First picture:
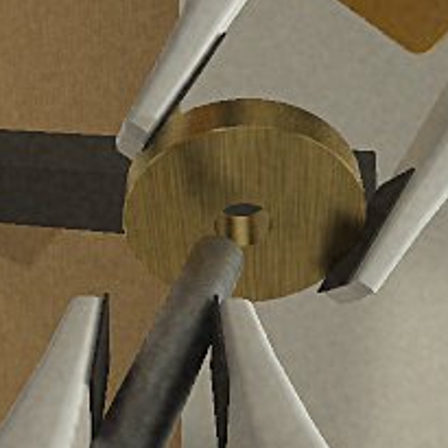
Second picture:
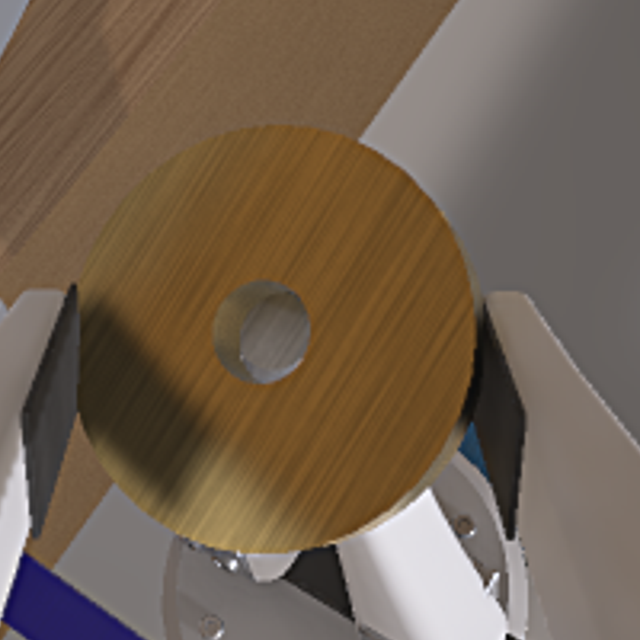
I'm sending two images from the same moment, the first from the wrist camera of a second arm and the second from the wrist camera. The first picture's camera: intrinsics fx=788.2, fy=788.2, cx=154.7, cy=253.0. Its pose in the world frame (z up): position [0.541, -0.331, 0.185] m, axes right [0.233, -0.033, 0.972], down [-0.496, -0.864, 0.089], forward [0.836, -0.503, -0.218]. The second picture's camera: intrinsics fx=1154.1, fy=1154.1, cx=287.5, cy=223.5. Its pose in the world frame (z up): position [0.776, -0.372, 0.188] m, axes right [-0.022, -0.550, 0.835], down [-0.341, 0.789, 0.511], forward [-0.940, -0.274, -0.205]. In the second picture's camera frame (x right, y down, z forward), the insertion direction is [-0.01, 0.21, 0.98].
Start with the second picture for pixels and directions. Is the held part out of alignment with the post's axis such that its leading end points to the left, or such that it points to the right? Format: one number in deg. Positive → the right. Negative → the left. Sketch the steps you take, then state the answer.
Leading end at (285, 340)
10 mm back along its center line: (252, 328)
If it were straight, that would be at (286, 328)
The difference has a component of 33.9 px to the left
At about 10.55 px/mm, that's 33.9 / 10.55 = 3.2 mm
Its back end leans asin(3.2 / 10) = 19° that way, so its leading end points to the right
=> 19
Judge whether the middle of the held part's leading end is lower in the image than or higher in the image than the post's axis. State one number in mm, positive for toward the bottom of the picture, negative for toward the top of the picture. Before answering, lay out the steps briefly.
Leading end at (285, 340), post at (274, 329)
Gap along the axis ≈ 8.6 mm
Pushed straight on, it lands at (284, 349)
Its miss has a component of 19.9 px toward the bottom of the picture
Scale that way ≈ 9.03 px/mm
Offset = 19.9 / 9.03 = 2.2 mm
=> 2.2
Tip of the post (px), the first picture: (218, 257)
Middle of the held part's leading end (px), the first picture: (243, 225)
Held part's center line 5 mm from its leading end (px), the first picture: (242, 205)
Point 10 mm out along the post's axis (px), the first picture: (233, 224)
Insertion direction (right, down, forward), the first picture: [-0.33, 0.56, -0.76]
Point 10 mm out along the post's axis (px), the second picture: (274, 317)
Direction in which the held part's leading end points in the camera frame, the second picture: [0.31, 0.20, 0.93]
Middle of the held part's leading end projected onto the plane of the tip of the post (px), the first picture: (230, 253)
